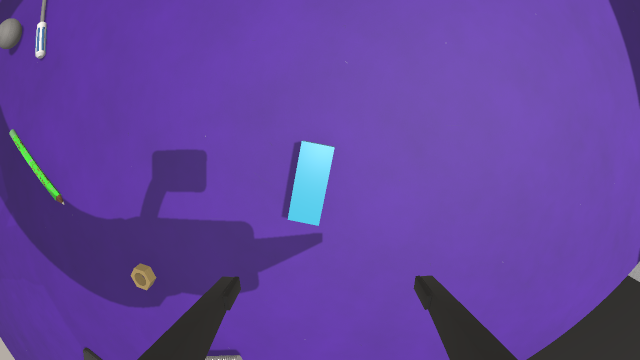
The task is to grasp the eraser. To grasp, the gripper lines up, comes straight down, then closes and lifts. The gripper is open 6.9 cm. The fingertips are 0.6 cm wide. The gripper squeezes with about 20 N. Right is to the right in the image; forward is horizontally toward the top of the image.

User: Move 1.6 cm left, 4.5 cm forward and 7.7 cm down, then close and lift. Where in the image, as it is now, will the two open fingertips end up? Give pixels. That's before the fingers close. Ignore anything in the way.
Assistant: (247, 153) and (357, 151)

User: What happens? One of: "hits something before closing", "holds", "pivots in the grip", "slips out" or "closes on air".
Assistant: holds

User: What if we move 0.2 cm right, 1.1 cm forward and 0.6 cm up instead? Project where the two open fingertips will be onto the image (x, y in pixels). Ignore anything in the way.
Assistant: (237, 267) and (428, 265)

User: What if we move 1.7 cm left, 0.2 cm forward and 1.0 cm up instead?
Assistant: (191, 285) and (376, 293)

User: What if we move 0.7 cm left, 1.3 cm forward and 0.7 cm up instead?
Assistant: (212, 261) and (405, 263)

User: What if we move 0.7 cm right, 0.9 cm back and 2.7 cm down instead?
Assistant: (270, 270) and (409, 268)

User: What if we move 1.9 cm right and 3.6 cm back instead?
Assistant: (291, 351) and (439, 342)

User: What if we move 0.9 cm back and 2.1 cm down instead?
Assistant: (254, 276) and (399, 276)

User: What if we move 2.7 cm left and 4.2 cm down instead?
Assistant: (216, 240) and (340, 243)

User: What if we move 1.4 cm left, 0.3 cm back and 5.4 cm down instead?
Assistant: (245, 239) and (363, 239)
